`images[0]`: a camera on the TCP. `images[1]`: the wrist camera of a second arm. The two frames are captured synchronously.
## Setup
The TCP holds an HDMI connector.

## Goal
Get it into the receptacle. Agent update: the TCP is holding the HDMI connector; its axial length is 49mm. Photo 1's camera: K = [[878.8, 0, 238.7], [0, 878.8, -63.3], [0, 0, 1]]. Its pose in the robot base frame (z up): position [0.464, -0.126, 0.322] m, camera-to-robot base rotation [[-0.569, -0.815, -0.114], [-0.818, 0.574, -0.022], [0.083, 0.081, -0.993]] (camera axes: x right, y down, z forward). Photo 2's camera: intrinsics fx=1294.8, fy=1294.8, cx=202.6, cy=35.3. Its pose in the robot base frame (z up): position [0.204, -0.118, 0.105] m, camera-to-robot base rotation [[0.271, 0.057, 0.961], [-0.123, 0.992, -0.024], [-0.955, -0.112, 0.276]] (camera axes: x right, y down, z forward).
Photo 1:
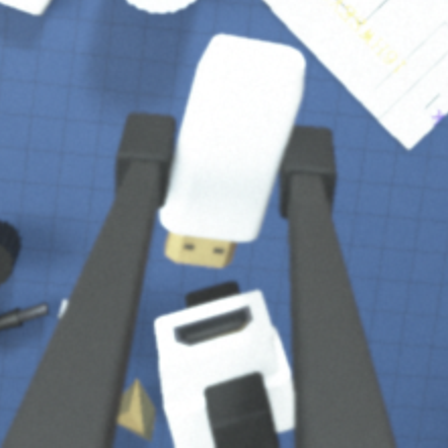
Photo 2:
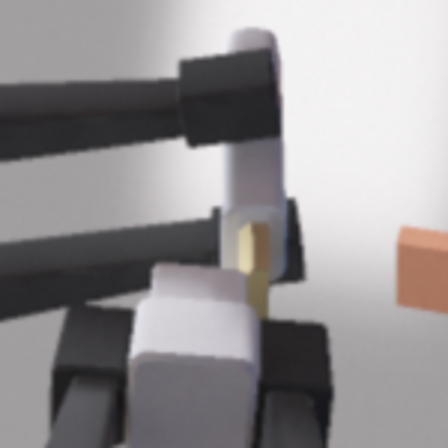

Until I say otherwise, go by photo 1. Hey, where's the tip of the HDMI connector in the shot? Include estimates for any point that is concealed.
(198, 258)
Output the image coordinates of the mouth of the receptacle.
(213, 327)
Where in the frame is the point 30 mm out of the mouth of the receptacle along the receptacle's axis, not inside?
(184, 206)
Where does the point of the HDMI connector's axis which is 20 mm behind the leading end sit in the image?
(221, 177)
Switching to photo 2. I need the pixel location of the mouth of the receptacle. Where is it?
(195, 335)
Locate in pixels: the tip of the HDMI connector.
(254, 297)
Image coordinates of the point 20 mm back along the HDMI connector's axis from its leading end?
(253, 191)
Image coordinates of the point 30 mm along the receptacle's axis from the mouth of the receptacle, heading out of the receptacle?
(203, 230)
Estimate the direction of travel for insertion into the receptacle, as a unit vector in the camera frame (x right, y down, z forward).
[-0.04, 0.35, -0.93]
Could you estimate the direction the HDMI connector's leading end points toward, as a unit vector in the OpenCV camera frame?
[-0.02, 0.71, -0.70]
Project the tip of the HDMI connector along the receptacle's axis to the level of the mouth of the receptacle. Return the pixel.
(254, 338)
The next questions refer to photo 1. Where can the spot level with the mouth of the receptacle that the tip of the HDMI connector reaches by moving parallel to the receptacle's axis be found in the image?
(207, 298)
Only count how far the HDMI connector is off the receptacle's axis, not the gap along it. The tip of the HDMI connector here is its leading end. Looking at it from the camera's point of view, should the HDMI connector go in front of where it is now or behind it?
front
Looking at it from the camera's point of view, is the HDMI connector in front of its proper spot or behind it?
behind
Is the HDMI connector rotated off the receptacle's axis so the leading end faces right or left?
left
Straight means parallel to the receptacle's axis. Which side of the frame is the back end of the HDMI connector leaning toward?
Right
